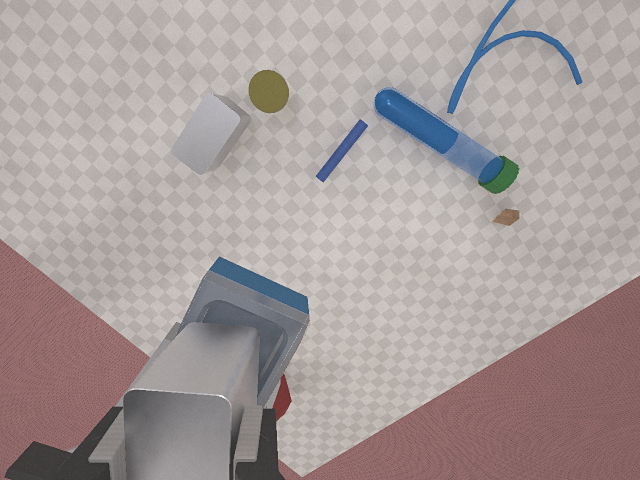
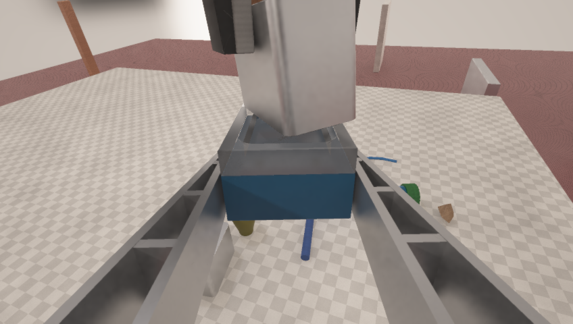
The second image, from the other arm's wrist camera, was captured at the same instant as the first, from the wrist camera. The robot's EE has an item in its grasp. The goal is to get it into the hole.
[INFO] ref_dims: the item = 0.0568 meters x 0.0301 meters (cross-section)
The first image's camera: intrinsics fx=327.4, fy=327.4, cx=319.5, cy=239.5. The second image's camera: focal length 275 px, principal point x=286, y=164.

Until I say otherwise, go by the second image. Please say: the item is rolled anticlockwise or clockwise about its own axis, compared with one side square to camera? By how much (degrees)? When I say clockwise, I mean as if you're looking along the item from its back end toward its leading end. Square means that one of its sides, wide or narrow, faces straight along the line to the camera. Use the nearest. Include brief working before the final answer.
Across its leading end, its midline runs from x=260, y=118 to x=321, y=104
Square to the camera, that would run from x=258, y=115 to x=326, y=107
So it's rolled about 23° anticlockwise
Answer: anticlockwise, 23°
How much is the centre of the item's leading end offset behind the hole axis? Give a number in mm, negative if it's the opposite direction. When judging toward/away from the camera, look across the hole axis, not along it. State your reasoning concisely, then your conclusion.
The second image: leading end at x=292, y=111, hole at x=286, y=116
The first image: leading end at x=221, y=387, hole at x=219, y=376
Let g be the gap along the axis, d the offset away from the second image's camera, and s the offset to the right in the second image
s ≈ 2.4 mm
In the second image it looks 2.2 mm out along the axis: 0.96 g + 0.29 d = 2.2
In the first image it looks 4.1 mm out along the axis: 0.61 g - 0.79 d + 0.11 s = 4.1
Solving: g = 3.0 mm, d = -2.5 mm
Answer: -2.5
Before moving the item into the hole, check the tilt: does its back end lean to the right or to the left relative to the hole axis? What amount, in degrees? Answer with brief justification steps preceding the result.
Leading end at x=292, y=111
30 mm back along its center line: x=283, y=36
If it were straight, that would be at x=291, y=36
The difference has a component of 7.4 px to the left
At about 2.55 px/mm, that's 7.4 / 2.55 = 2.9 mm
Its back end leans asin(2.9 / 30) = 6° that way, so its leading end points to the right
Answer: left, 6°
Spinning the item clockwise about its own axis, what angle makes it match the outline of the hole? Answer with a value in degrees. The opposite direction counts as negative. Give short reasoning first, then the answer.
Across its leading end, its midline runs from x=260, y=118 to x=321, y=104
Matched to the hole, that would run from x=258, y=115 to x=326, y=107
So it's rolled about 23° anticlockwise
Answer: 23
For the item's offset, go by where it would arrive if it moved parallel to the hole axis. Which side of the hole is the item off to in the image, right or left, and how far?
Right, 2.4 mm
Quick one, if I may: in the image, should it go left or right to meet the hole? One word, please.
left
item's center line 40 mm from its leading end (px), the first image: x=179, y=475
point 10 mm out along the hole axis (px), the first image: x=214, y=392
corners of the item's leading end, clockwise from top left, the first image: x=184, y=321, x=260, y=327, x=254, y=449, x=184, y=443
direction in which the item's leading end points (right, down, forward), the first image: [0.01, -0.20, 0.98]
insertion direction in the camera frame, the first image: [-0.08, -0.24, 0.97]
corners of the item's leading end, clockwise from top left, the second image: x=242, y=105, x=295, y=94, x=360, y=118, x=286, y=138
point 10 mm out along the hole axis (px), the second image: x=286, y=94
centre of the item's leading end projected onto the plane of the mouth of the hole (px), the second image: x=292, y=117
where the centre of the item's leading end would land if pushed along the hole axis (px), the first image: x=222, y=382
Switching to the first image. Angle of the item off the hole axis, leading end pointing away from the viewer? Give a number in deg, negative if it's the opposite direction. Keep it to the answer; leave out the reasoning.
1
